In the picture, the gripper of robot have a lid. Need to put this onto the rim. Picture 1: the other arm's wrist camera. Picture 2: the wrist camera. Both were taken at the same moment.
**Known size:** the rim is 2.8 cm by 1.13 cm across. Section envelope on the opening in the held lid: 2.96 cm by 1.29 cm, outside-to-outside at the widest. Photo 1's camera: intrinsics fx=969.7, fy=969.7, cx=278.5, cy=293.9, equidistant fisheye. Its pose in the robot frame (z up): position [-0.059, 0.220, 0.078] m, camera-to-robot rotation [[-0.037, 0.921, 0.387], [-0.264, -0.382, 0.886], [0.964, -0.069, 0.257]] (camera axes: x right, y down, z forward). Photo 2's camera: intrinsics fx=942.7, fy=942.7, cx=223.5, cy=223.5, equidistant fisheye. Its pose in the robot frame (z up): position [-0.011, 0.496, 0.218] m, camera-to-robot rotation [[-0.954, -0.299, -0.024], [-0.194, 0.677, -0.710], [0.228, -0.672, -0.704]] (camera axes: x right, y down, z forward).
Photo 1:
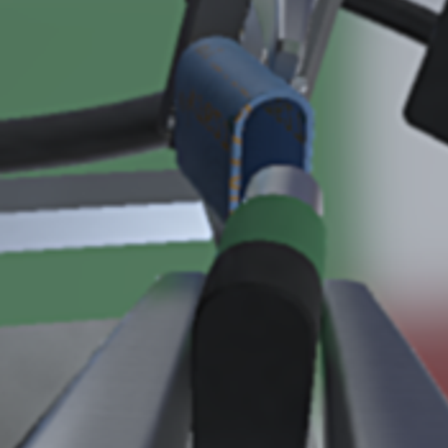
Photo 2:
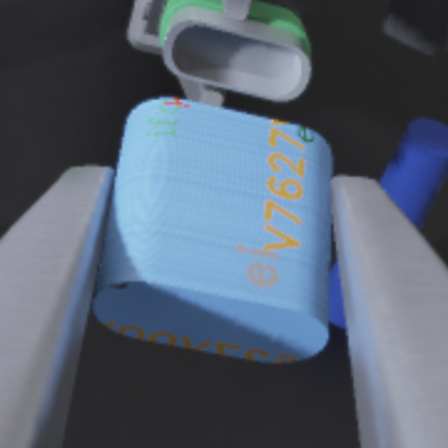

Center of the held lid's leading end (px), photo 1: (272, 173)
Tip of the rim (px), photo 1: (281, 252)
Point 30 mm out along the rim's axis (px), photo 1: (296, 177)
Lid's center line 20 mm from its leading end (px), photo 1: (232, 133)
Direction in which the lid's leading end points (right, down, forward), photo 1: [0.40, 0.50, -0.76]
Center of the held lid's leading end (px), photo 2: (229, 143)
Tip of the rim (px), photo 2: (236, 61)
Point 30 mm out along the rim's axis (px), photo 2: (241, 112)
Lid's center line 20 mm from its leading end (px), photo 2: (218, 250)
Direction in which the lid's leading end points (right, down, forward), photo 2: [0.08, -0.81, 0.58]
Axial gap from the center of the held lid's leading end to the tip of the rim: 32.5 mm
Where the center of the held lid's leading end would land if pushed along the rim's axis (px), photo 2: (226, 83)
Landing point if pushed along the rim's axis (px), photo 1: (250, 254)
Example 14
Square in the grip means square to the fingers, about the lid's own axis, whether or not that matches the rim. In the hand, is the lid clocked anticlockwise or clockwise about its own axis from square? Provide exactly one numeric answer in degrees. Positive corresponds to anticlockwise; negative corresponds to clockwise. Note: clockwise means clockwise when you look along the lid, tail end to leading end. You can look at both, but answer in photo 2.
-12.6
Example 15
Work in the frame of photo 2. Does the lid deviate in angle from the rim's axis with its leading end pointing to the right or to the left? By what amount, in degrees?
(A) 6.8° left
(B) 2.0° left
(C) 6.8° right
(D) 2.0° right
C
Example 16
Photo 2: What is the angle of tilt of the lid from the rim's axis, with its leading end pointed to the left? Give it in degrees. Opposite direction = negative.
-6.8
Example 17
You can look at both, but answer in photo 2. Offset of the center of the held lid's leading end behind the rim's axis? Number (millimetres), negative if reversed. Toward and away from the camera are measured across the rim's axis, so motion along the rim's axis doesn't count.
4.2
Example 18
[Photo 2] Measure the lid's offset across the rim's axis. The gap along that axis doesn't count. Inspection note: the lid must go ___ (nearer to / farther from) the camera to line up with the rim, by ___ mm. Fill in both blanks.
Nearer to, 4.2 mm
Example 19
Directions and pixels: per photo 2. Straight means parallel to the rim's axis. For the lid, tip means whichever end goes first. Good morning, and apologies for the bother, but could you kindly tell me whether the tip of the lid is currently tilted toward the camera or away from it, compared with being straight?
Toward
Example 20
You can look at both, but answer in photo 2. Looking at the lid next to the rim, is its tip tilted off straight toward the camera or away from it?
Its tip is tilted off toward the camera.
